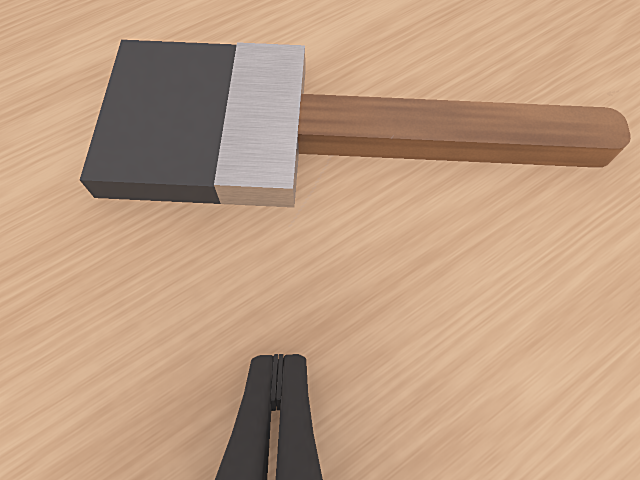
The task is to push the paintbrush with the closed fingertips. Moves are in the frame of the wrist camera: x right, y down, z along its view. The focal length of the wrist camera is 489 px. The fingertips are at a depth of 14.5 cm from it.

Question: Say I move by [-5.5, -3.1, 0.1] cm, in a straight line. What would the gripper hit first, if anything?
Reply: Nothing
